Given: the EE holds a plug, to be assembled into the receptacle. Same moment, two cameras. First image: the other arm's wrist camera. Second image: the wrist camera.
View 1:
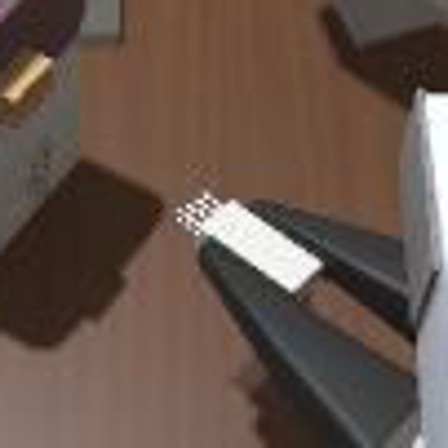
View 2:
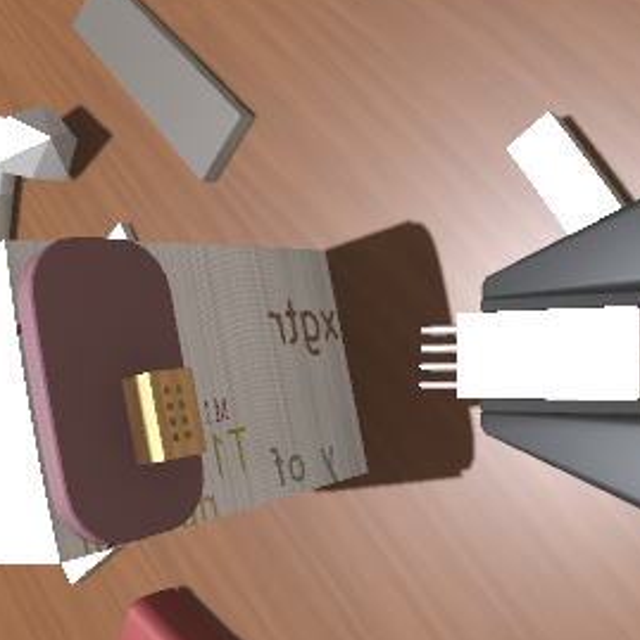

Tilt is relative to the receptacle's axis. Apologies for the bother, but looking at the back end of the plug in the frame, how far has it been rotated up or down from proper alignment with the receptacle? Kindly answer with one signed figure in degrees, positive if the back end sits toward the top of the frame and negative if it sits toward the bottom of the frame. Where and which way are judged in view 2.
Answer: -10°
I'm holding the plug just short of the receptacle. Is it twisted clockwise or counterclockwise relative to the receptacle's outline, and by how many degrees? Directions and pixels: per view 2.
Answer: Clockwise, 7 degrees.
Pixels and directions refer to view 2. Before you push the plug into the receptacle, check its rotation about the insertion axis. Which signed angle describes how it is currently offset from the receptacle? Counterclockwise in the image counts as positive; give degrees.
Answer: -7°
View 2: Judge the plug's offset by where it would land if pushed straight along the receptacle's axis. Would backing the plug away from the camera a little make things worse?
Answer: Yes
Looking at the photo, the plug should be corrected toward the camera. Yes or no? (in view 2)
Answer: Yes
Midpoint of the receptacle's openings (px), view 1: (34, 95)
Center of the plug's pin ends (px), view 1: (190, 206)
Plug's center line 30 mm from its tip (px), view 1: (299, 283)
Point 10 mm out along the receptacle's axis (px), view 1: (72, 113)
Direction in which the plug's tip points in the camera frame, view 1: [-0.75, -0.51, 0.43]
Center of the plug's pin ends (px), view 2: (426, 358)
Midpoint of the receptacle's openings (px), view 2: (178, 412)
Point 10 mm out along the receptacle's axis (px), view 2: (219, 403)
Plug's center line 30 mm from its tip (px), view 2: (634, 354)
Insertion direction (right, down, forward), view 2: [-0.76, 0.14, 0.63]
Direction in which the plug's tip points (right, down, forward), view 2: [-0.79, -0.02, 0.61]
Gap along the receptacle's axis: 39.9 mm
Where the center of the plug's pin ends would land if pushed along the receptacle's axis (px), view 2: (233, 401)
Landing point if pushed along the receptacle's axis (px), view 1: (39, 131)
